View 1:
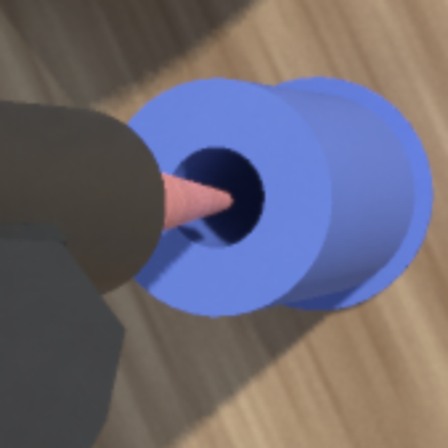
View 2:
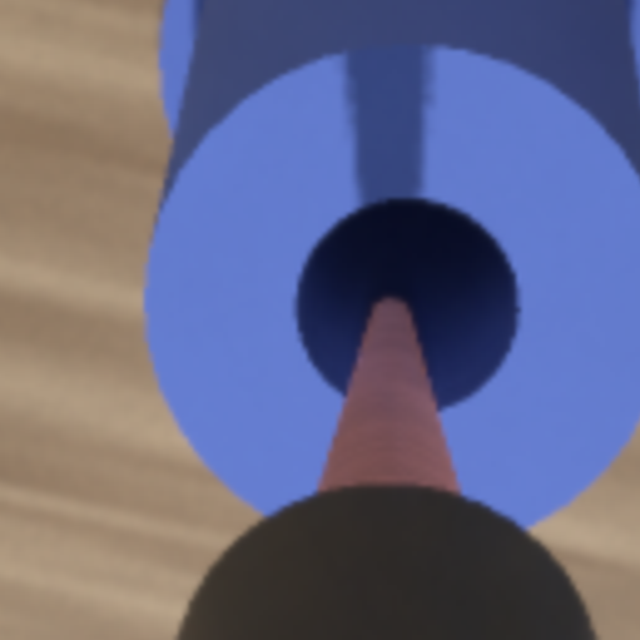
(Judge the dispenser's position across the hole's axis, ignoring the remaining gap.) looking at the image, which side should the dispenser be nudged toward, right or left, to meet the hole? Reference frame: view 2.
right

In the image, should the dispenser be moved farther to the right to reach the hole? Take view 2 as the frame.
Yes

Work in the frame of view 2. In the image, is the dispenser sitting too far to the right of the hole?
No
